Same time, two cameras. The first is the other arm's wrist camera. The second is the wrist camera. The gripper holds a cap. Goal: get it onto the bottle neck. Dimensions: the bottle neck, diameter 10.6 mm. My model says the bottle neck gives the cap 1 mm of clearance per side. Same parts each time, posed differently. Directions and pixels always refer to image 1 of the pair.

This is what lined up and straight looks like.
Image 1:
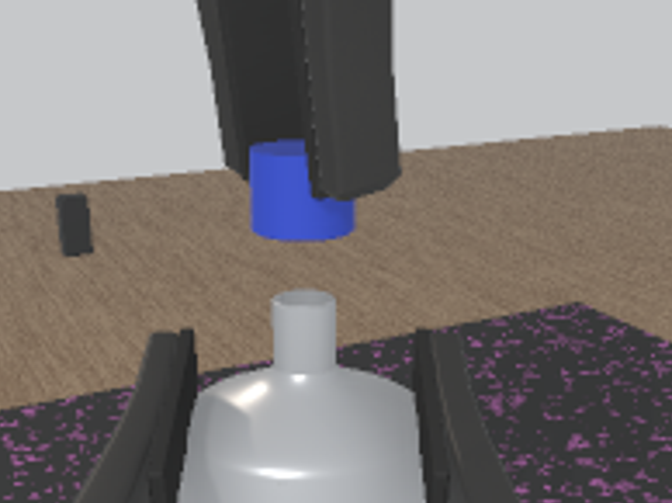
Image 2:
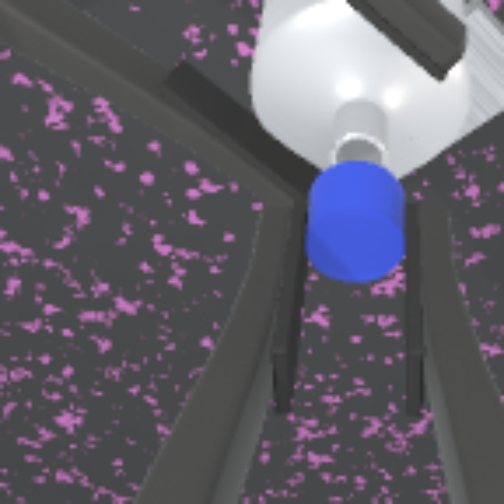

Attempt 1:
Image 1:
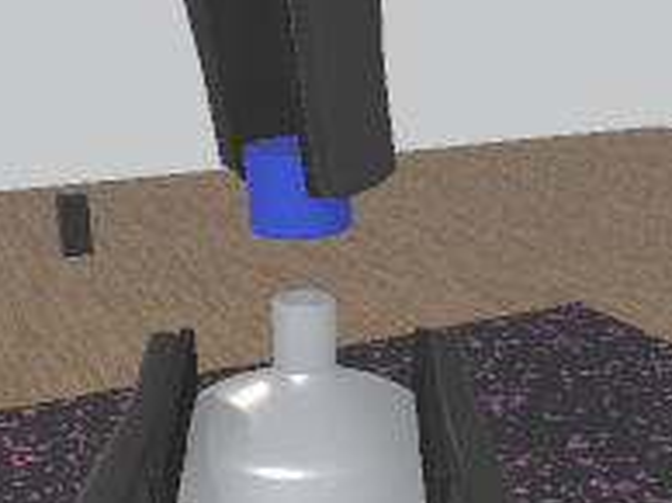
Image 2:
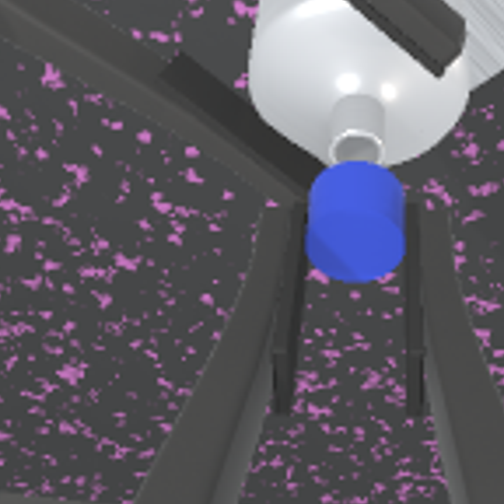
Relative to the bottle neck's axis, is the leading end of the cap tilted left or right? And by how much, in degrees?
right, 2.6 degrees
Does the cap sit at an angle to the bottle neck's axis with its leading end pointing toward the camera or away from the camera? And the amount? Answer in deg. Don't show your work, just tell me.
away, 2.1 degrees
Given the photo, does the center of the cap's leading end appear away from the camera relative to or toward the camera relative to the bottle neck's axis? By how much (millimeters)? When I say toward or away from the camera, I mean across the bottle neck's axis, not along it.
away, 0.2 mm
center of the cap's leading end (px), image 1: (301, 226)
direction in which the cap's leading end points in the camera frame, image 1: [0.04, 0.93, 0.38]
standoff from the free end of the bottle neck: 12.3 mm

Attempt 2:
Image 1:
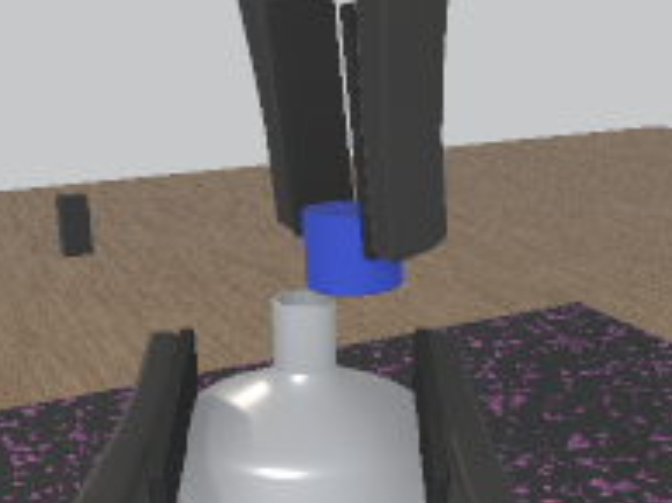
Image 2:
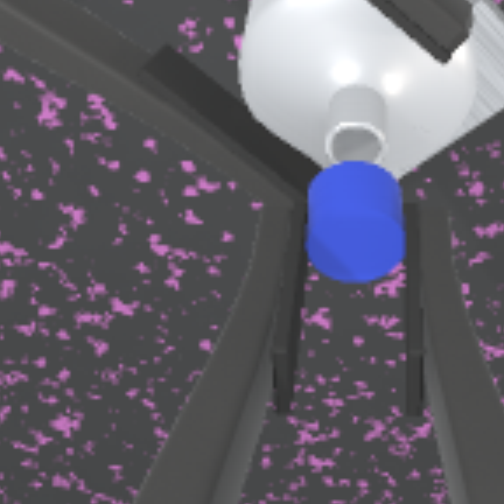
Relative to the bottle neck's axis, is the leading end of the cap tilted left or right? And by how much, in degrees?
right, 2.1 degrees
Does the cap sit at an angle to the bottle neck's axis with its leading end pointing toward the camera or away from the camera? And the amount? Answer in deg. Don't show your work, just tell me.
toward, 2.5 degrees
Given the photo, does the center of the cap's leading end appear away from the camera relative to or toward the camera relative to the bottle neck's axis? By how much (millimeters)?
away, 6.2 mm
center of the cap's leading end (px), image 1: (354, 284)
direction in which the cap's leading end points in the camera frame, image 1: [0.04, 0.95, 0.30]
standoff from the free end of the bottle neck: 0.6 mm

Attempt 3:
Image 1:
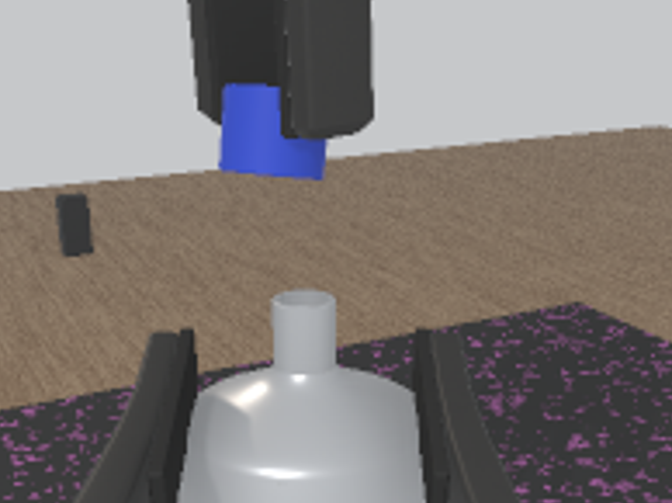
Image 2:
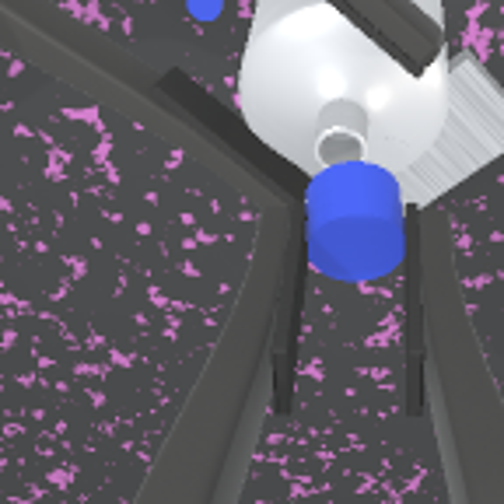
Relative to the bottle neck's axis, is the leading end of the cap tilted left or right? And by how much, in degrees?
left, 5.7 degrees
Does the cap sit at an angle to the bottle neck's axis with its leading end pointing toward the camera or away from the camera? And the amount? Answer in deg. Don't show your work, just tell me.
toward, 9.4 degrees
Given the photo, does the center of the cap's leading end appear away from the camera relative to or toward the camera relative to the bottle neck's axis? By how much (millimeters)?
away, 0.3 mm
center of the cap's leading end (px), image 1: (271, 175)
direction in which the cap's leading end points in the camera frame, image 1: [-0.09, 0.98, 0.18]
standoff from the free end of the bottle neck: 20.6 mm
